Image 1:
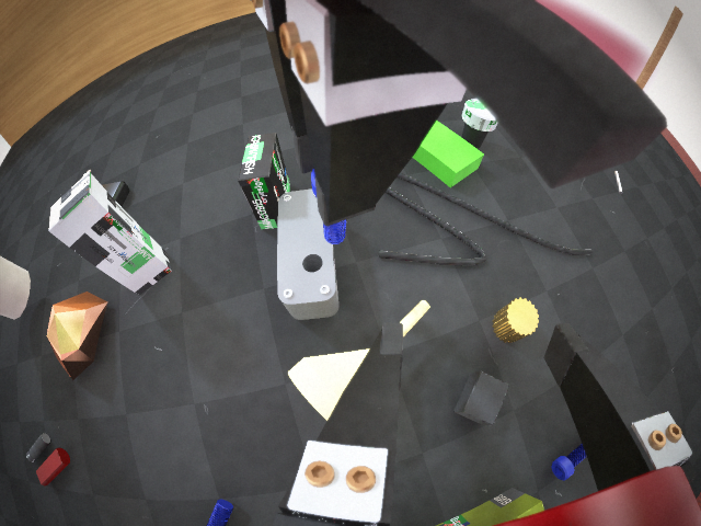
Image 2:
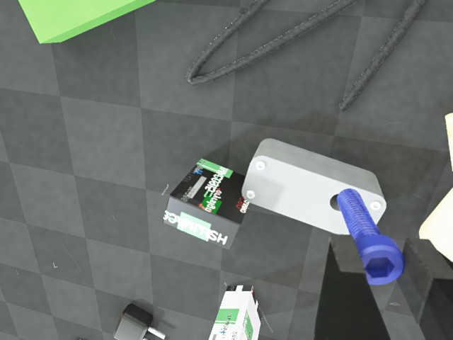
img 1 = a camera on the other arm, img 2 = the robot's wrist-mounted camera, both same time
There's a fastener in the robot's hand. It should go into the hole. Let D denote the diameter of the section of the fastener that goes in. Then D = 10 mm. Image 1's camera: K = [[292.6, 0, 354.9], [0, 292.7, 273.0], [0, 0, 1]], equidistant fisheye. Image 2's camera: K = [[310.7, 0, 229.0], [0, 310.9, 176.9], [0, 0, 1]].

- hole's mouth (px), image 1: (312, 263)
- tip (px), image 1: (334, 235)
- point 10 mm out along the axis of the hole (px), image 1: (309, 253)
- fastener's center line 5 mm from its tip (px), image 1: (334, 230)
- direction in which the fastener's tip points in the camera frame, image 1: [-0.06, 0.32, 0.95]
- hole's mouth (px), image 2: (340, 202)
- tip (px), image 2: (348, 197)
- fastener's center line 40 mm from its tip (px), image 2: (374, 256)
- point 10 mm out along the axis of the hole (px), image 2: (341, 212)
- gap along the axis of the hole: 19.1 mm
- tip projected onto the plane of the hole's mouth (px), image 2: (345, 179)
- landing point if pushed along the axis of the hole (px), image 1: (337, 254)

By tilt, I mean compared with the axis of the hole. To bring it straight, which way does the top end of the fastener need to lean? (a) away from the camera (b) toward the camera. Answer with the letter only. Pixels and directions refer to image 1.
a

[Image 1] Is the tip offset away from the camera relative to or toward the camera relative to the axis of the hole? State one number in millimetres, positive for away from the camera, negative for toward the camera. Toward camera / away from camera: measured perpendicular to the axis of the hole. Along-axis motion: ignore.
1.6

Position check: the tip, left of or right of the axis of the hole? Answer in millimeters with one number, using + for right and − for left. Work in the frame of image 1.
13.3

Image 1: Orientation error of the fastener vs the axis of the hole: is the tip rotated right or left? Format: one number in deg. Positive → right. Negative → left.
-2

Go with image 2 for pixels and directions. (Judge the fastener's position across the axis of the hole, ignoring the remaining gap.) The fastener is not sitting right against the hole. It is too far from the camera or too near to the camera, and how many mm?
Too near to the camera, by 12.9 mm.

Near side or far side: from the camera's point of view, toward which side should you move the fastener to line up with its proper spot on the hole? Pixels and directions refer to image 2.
Far side

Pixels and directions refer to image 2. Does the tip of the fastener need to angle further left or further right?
Further right

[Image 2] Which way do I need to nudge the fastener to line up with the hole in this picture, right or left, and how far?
Left, 3.8 mm

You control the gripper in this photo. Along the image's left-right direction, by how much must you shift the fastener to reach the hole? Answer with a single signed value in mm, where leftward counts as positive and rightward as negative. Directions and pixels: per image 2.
+3.8 mm
